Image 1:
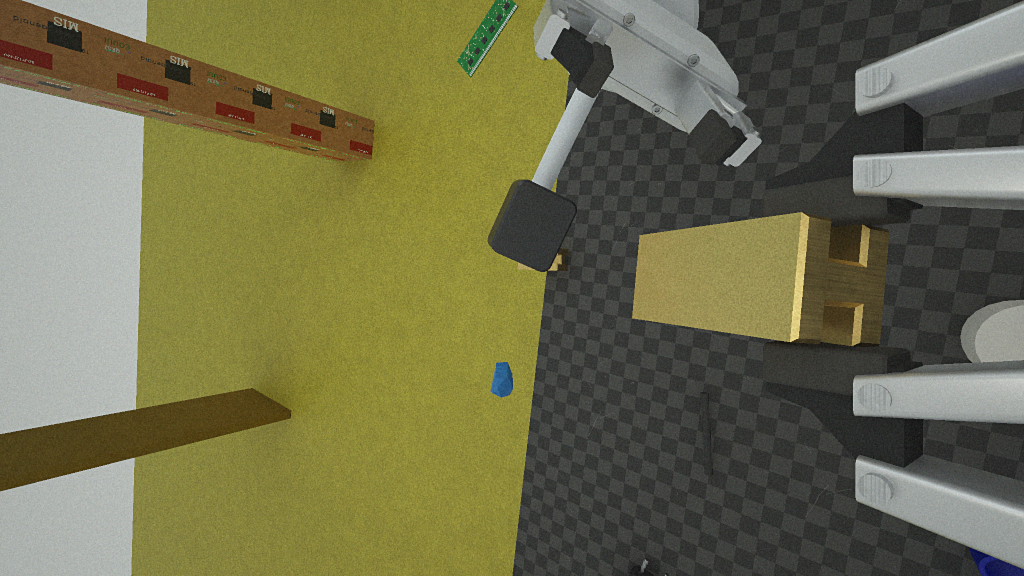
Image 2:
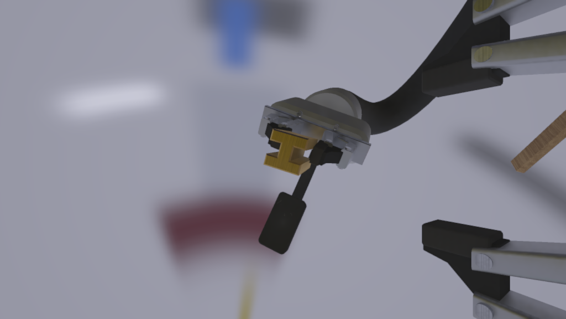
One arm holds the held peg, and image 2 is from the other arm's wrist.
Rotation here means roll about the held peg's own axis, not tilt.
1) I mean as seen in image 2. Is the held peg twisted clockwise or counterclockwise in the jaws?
counterclockwise
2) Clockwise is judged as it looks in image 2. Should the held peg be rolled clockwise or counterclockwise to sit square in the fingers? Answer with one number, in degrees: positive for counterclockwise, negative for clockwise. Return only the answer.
-5
